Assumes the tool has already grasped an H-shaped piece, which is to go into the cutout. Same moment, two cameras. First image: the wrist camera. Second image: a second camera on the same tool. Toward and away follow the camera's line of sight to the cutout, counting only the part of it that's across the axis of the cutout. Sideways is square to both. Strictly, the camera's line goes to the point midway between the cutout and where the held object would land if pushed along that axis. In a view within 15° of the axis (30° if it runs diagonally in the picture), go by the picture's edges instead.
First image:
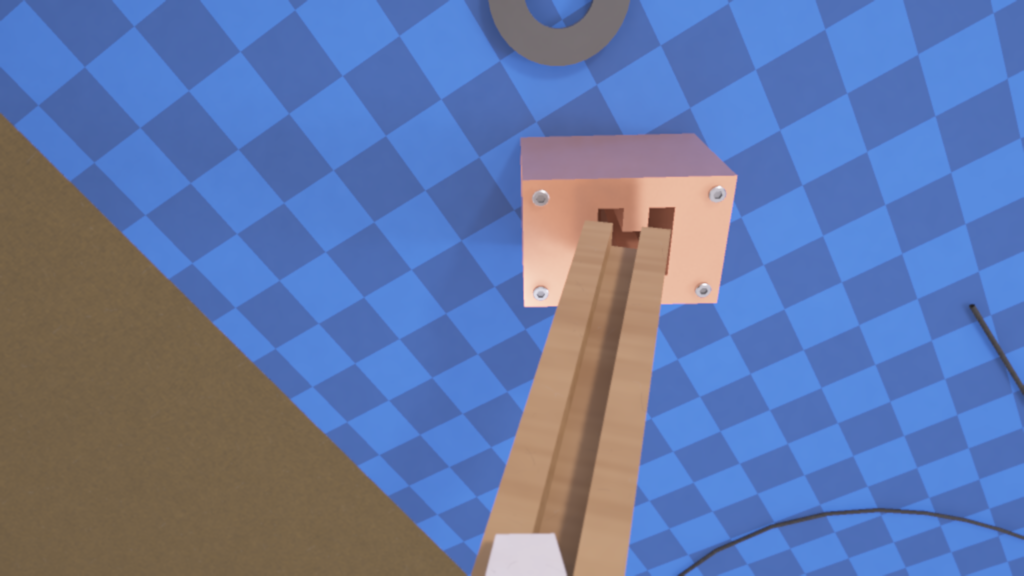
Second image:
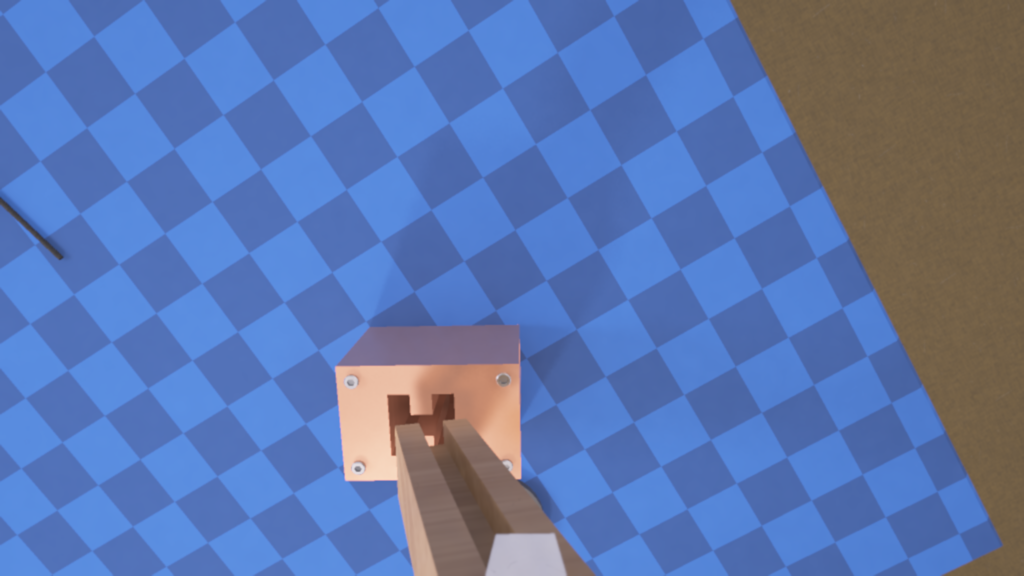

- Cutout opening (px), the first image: (633, 243)
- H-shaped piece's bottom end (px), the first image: (624, 258)
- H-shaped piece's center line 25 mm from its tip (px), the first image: (611, 315)
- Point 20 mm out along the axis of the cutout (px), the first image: (645, 271)
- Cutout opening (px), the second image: (422, 425)
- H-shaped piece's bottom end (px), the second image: (432, 457)
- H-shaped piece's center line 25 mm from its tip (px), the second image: (443, 481)
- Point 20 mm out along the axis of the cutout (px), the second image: (412, 452)
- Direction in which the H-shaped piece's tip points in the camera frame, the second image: [-0.25, -0.01, 0.97]
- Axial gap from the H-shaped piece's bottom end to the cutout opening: 17.7 mm
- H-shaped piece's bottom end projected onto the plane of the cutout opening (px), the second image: (439, 433)
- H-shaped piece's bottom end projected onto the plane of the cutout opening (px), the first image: (615, 234)
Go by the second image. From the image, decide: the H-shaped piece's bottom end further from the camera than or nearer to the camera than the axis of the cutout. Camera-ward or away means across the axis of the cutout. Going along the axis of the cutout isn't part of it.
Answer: Further
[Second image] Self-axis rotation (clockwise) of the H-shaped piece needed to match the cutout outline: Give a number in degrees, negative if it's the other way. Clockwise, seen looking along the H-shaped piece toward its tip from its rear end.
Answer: 0
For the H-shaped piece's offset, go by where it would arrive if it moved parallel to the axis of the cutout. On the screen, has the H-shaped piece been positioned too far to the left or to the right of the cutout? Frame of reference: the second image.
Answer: It has been positioned too far to the right.
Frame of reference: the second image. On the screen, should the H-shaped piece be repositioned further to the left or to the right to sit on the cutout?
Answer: It should be repositioned further to the left.
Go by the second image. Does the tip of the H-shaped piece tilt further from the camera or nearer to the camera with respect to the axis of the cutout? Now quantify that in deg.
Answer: Further, 16°
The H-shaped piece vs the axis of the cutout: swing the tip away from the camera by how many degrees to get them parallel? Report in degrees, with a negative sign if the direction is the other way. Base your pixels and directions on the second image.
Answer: -16
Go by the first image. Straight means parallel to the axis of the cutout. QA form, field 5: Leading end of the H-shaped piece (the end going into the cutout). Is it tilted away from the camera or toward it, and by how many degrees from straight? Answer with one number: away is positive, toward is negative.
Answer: -5°
